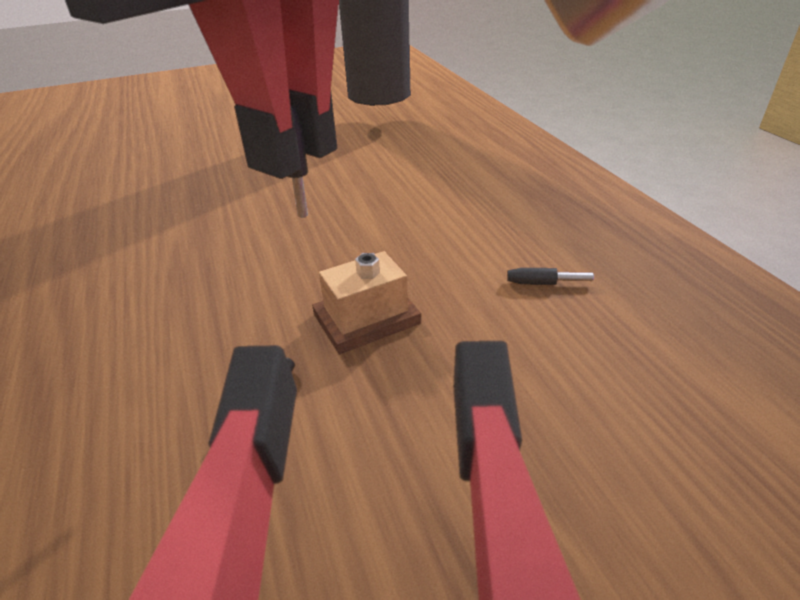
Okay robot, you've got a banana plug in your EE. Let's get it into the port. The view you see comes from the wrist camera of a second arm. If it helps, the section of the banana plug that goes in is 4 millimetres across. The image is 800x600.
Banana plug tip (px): [303, 216]
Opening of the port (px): [367, 258]
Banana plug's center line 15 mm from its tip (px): [297, 180]
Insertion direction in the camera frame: [0.03, 0.77, 0.63]
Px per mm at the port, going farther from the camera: 1.3
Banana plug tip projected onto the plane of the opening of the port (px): [313, 275]
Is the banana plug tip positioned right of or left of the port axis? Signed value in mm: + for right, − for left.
-23
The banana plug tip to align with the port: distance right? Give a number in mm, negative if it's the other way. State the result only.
23
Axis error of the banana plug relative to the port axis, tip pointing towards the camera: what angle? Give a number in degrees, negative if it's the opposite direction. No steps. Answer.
-1
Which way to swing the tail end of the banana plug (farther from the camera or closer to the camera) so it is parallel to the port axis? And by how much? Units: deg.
Farther, 1°
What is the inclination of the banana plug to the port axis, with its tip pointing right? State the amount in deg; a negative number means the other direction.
-1
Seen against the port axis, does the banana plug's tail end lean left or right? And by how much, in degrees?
Right, 1°
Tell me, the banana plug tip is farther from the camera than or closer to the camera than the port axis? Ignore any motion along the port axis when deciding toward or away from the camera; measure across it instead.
Closer
